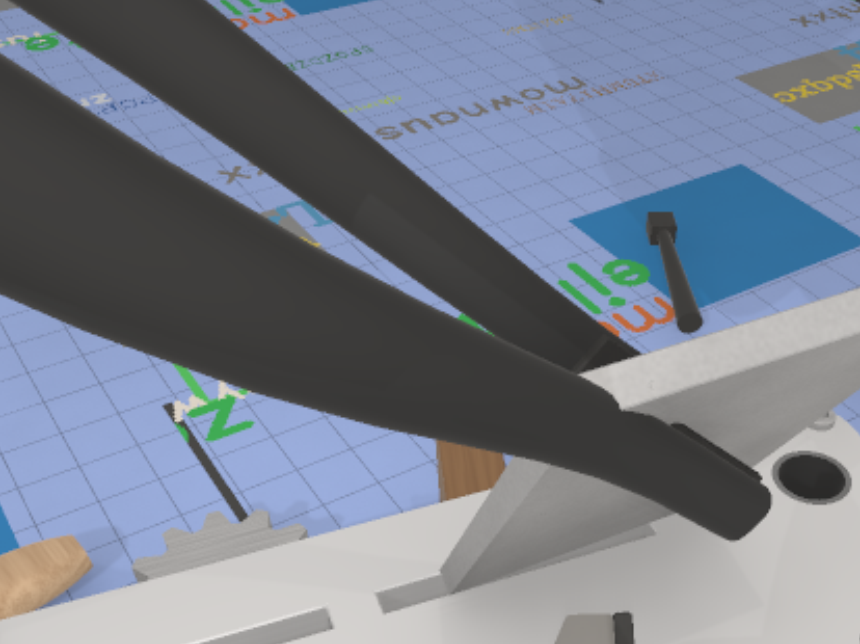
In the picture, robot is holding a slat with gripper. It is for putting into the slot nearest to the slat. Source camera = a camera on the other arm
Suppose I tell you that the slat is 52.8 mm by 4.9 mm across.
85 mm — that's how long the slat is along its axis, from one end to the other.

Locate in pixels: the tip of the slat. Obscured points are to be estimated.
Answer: [576, 535]
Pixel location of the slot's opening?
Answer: [520, 561]
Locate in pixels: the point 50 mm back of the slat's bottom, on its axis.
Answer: [675, 442]
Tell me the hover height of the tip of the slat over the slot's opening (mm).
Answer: 2.0 mm
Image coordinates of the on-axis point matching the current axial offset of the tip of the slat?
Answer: [520, 553]
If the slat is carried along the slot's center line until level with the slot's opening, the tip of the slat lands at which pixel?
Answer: [576, 543]
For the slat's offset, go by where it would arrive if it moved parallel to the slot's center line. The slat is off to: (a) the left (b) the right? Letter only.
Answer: b
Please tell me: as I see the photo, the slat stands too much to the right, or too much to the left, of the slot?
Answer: Too much to the right
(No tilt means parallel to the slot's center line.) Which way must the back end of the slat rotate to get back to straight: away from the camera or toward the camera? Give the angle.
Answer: Away from the camera, 29°
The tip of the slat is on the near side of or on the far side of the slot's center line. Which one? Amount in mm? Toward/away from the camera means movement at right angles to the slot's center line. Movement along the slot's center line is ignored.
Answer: Far side, 5.2 mm
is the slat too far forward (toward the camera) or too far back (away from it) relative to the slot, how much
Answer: too far back, 5.2 mm
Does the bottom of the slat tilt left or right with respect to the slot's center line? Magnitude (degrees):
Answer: Left, 14°
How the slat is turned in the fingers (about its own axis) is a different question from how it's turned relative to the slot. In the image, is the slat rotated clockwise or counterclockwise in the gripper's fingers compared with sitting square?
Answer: counterclockwise
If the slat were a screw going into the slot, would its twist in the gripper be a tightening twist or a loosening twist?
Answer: It would be a loosening twist of 4 degrees.
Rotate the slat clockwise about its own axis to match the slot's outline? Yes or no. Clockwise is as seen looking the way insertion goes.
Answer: Yes
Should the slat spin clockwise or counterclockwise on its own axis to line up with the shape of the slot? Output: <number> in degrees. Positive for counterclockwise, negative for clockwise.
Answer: -4
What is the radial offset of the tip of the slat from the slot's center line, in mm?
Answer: 11.4 mm
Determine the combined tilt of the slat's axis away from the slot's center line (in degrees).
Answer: 31°
